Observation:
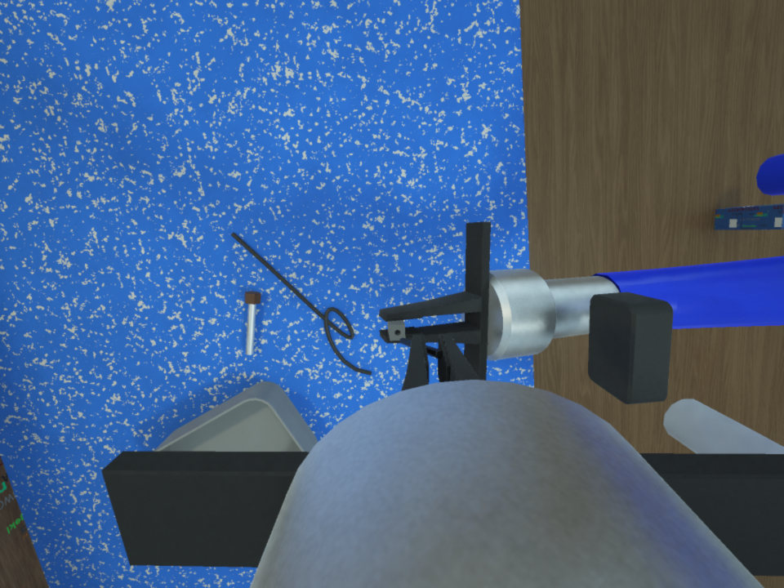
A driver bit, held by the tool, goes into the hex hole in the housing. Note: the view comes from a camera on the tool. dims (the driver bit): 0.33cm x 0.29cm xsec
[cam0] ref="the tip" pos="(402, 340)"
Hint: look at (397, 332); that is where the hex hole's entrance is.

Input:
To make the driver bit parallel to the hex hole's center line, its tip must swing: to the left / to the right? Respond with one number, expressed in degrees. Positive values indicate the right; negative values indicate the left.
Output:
10
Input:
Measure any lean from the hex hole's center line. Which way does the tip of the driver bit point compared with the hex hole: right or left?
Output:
Left
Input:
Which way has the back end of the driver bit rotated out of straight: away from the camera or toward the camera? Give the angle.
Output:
Toward the camera, 11°
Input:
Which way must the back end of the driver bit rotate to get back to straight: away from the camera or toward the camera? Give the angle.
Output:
Away from the camera, 11°
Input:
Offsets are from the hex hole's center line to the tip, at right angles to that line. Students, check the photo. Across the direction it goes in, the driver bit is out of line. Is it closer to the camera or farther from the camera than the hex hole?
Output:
Closer
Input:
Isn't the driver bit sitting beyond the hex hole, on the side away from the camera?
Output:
No
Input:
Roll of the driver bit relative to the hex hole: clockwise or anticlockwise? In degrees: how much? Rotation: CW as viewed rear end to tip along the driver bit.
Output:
Hard to tell from this view: somewhere between 53 degrees clockwise and 7 degrees clockwise. A closer look or another angle would help.
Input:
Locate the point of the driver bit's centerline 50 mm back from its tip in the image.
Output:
(429, 350)
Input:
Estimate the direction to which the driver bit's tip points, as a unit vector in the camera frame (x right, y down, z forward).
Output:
[-0.18, 0.06, 0.98]
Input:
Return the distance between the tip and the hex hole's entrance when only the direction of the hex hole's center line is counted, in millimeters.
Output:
29.5 mm
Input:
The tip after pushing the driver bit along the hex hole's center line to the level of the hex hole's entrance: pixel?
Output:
(397, 325)
